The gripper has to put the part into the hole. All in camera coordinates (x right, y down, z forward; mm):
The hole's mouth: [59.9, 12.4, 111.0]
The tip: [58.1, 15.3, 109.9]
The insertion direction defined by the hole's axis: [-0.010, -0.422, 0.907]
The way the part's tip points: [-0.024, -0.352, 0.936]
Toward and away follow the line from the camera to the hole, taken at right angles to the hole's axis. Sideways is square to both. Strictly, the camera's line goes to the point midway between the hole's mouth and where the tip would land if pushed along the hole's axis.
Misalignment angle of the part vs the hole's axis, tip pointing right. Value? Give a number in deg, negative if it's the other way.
-4
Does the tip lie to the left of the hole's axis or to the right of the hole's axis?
left
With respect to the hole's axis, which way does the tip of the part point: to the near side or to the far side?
far side
